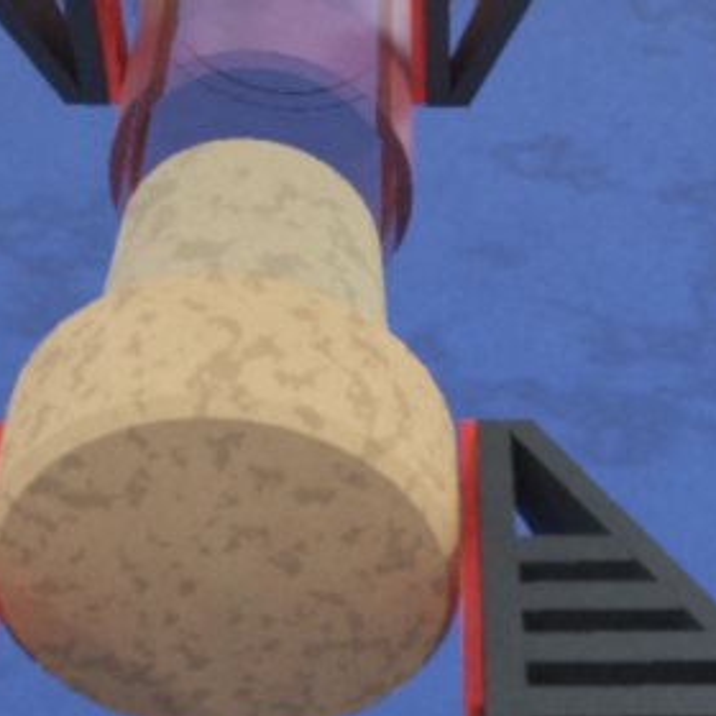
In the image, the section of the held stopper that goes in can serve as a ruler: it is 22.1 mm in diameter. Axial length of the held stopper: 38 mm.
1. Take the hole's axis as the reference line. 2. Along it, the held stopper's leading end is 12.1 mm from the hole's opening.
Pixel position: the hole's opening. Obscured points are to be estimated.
(262, 190)

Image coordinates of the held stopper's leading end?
(251, 255)

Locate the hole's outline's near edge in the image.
(274, 69)

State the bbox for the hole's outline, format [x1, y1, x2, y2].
[127, 68, 394, 299]

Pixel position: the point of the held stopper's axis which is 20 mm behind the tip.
(239, 415)

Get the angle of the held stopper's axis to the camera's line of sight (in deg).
34°

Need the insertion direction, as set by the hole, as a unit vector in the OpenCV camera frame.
[-0.04, -0.75, 0.66]

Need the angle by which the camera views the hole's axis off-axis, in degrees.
33°

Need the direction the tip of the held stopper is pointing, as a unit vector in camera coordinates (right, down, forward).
[-0.06, -0.74, 0.67]

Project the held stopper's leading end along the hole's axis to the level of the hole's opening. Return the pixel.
(260, 170)

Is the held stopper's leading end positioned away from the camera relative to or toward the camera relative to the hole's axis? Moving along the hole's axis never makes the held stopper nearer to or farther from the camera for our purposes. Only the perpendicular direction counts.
toward

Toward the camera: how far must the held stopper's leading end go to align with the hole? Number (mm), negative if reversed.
-1.9

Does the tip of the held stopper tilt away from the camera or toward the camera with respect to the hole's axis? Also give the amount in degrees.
away, 1°

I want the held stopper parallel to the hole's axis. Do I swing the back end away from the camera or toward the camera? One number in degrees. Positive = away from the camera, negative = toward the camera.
1

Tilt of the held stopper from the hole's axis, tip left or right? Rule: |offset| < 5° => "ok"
ok
